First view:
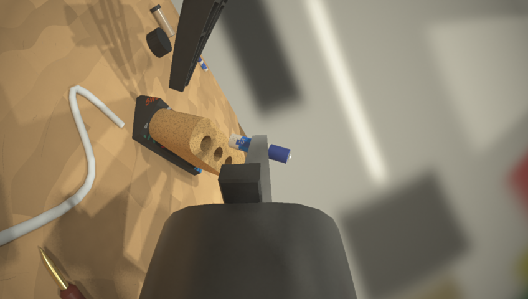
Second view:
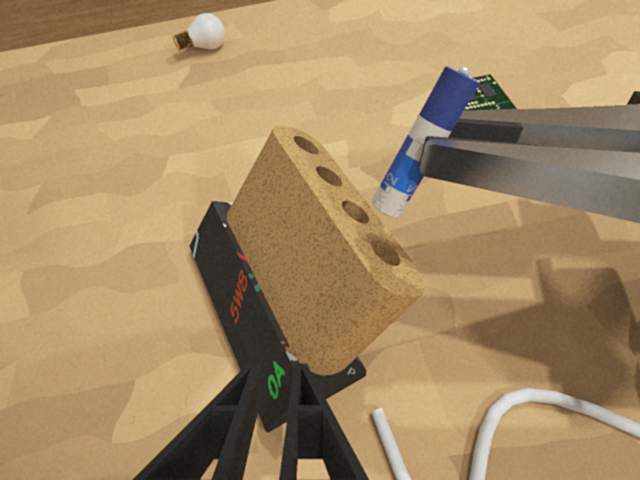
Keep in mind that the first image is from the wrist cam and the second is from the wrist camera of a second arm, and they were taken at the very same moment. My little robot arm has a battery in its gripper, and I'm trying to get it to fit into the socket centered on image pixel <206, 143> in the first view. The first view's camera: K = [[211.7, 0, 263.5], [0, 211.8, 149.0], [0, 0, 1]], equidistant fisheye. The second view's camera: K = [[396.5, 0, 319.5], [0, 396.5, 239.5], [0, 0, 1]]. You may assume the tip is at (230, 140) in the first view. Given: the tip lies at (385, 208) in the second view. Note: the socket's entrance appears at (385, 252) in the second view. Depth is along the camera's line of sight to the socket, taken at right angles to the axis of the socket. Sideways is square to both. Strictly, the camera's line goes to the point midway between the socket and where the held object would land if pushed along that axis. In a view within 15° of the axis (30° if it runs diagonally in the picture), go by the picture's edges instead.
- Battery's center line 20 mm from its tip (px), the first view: (256, 147)
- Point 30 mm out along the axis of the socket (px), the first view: (240, 154)
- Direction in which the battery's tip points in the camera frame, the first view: [-0.94, -0.27, 0.22]
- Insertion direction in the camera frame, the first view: [-0.89, -0.25, 0.37]
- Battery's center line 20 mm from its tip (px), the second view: (417, 153)
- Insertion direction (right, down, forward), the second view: [-0.51, 0.68, 0.52]
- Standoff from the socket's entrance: 14.9 mm
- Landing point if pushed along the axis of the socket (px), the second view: (359, 240)
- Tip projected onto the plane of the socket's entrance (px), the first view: (215, 135)
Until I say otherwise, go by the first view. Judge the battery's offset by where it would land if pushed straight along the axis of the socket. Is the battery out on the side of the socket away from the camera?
Yes
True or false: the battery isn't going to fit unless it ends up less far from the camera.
True
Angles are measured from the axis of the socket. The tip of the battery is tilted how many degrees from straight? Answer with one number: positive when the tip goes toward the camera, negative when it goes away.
+9°
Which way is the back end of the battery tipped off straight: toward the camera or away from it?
The back end is tipped away from the camera.
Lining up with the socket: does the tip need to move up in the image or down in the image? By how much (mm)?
7.7 mm down
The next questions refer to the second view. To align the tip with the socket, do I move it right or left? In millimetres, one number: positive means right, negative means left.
9.6
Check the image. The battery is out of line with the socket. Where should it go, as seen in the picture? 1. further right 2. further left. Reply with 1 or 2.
1
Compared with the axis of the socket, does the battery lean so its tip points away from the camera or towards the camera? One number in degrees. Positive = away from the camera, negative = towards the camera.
-2
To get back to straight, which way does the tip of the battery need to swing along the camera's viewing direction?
Away from the camera
